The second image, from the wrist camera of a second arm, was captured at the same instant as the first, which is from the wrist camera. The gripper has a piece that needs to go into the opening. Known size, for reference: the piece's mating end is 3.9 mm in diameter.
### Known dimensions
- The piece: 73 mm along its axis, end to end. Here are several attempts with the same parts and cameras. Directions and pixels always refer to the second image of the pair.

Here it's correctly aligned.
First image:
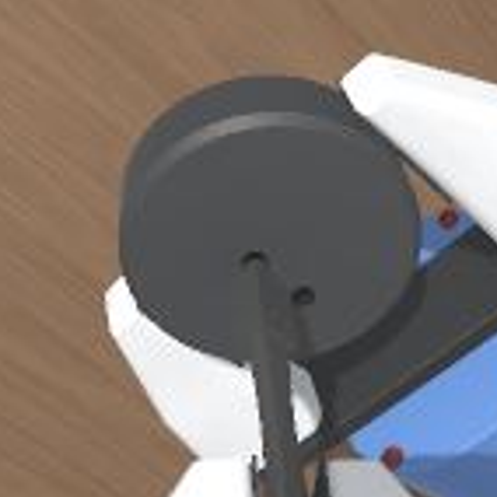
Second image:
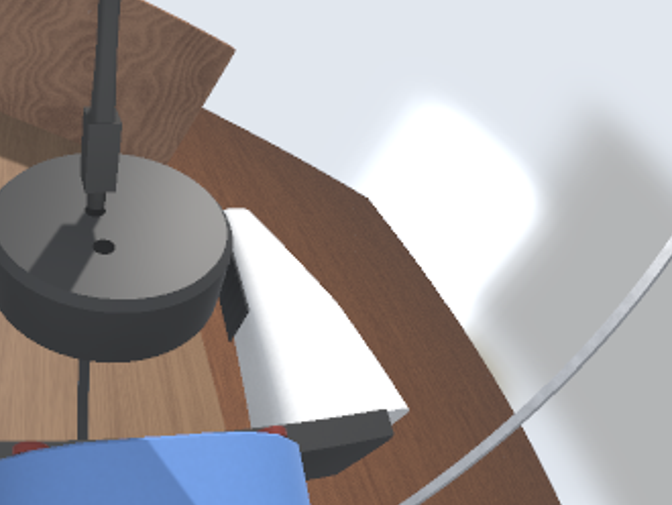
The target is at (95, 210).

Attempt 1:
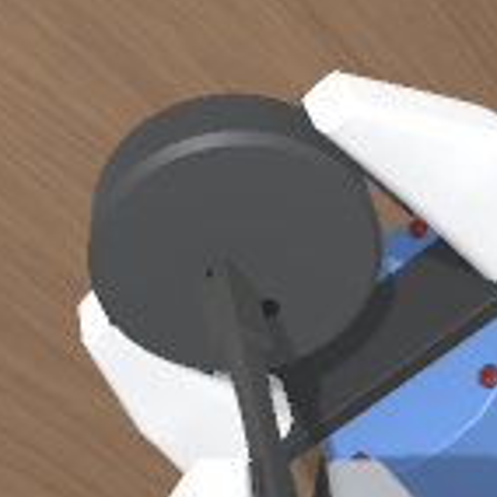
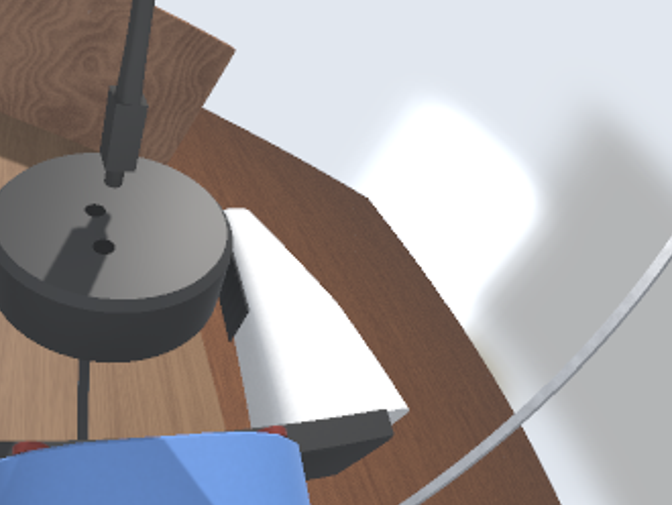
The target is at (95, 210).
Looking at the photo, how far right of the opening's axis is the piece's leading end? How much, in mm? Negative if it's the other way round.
3.2

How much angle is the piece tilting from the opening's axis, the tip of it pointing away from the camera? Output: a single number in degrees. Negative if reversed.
2.9

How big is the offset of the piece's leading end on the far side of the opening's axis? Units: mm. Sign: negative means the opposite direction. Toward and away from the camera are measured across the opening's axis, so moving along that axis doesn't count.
3.9

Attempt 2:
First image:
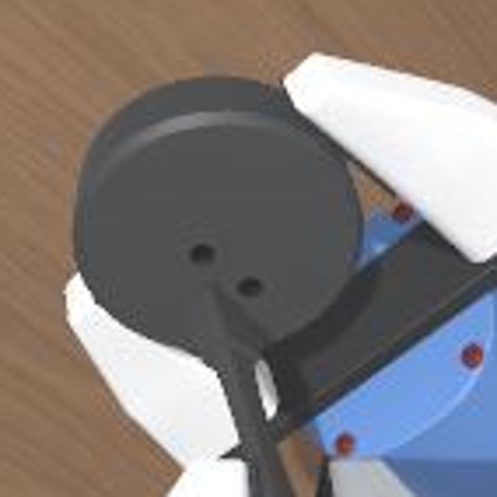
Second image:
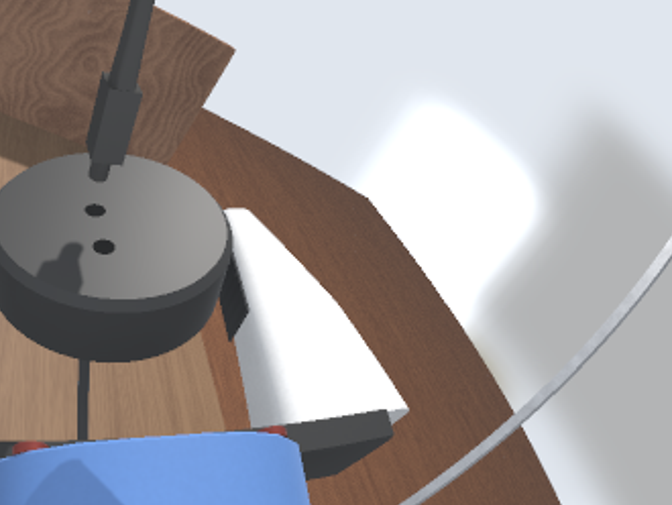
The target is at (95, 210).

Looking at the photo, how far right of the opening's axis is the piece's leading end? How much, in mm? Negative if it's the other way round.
-0.1

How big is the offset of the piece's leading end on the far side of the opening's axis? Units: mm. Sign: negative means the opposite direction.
-1.4

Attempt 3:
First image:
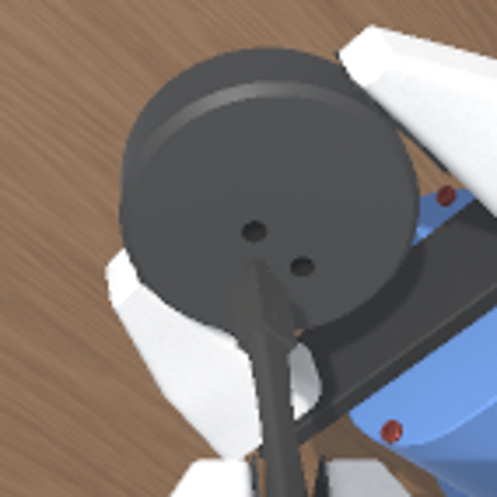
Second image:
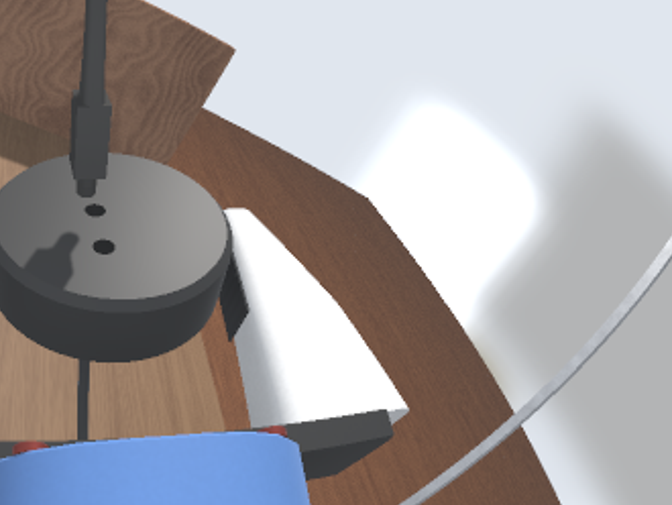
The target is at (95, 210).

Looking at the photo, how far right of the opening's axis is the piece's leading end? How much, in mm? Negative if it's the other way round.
-2.1

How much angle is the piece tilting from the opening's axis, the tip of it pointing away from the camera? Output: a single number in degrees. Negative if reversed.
0.0

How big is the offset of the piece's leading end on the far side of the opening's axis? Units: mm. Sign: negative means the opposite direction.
-2.4
